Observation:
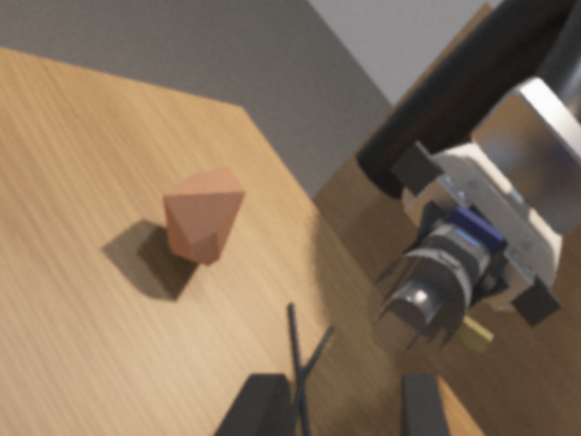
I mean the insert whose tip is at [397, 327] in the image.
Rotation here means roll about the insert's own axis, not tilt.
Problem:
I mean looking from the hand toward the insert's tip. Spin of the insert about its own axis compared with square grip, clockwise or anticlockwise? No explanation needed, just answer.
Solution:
Clockwise
